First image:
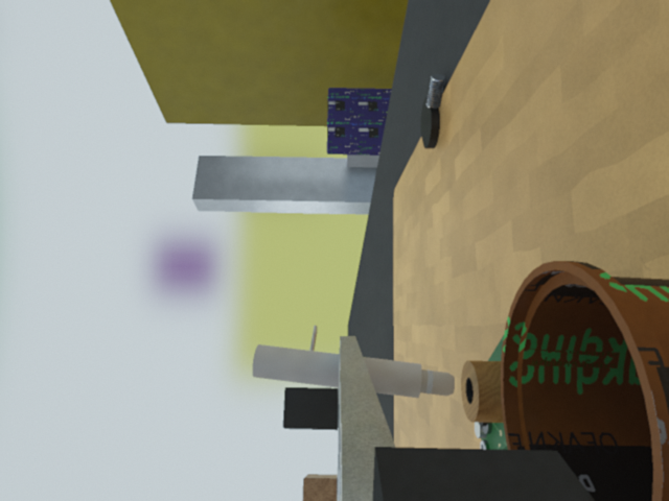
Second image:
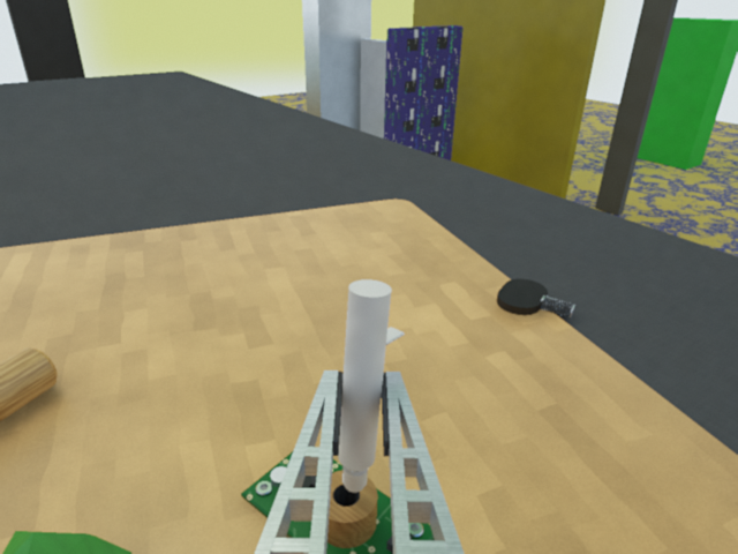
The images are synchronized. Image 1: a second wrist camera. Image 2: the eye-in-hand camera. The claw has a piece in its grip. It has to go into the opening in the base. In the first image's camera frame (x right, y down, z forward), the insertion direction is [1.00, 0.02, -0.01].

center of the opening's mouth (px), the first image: x=469, y=390
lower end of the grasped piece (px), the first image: x=453, y=385
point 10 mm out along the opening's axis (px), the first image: x=437, y=390
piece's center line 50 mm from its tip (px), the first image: x=297, y=365
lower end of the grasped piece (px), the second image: x=354, y=485
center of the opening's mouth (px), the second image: x=346, y=495
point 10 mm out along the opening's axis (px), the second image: x=346, y=471
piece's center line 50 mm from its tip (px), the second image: x=366, y=336
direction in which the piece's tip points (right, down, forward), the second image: [-0.06, 0.92, 0.38]
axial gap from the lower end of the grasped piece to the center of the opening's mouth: 5.6 mm
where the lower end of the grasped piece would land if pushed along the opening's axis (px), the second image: x=354, y=498
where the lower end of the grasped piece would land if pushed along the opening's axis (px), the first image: x=470, y=385
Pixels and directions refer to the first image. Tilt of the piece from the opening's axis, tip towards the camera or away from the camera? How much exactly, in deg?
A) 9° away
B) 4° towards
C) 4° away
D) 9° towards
B
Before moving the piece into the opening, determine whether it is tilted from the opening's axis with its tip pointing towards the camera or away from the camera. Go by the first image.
towards
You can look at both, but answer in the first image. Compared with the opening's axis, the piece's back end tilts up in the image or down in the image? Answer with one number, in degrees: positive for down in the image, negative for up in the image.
-6
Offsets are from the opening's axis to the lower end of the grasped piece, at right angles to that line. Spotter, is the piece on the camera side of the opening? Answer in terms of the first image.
Yes
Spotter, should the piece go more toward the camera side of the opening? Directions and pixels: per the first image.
No
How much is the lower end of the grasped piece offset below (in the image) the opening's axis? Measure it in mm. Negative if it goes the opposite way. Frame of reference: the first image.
-1.6
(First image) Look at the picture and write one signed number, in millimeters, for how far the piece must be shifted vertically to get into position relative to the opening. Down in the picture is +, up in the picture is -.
+1.6 mm
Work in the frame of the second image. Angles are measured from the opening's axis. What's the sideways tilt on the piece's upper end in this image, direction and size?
Right, 3°
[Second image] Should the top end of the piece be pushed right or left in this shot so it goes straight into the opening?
Left.
